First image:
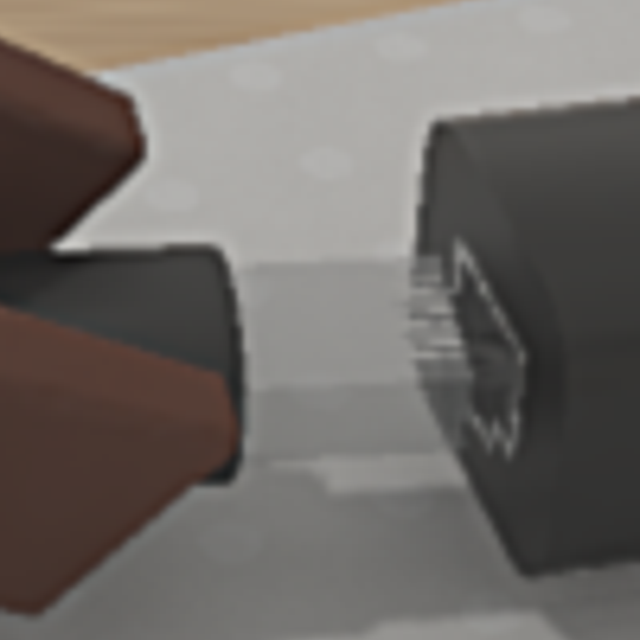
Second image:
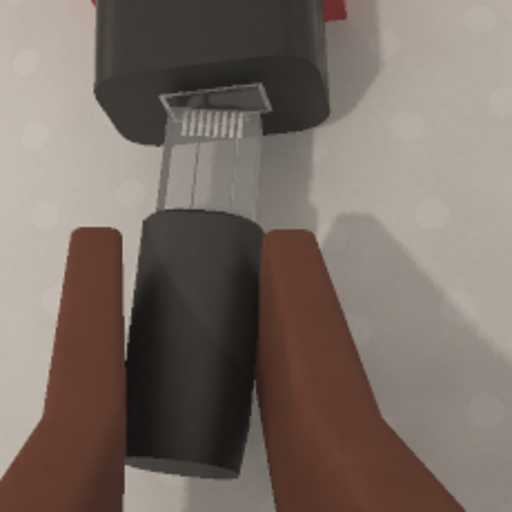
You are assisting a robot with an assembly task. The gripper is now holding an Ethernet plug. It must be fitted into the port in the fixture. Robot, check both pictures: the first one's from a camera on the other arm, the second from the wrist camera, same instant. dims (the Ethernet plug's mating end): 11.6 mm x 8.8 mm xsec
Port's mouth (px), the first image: (485, 347)
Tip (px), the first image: (454, 352)
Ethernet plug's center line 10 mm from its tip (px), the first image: (303, 360)
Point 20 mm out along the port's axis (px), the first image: (191, 385)
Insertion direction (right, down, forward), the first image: [0.95, -0.15, 0.28]
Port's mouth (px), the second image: (216, 103)
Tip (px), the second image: (216, 118)
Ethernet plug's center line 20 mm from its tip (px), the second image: (200, 266)
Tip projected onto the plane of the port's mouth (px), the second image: (215, 103)
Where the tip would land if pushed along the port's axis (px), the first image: (484, 348)
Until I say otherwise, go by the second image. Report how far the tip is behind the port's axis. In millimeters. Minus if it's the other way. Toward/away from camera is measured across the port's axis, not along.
0
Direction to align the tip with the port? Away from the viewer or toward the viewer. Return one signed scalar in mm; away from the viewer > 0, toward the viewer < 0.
0
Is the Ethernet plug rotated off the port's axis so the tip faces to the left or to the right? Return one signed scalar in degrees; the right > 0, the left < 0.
7
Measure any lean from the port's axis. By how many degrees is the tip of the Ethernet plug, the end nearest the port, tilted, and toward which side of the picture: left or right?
7° to the right
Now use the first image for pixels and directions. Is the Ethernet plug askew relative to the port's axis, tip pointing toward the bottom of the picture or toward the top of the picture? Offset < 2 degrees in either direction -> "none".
Down
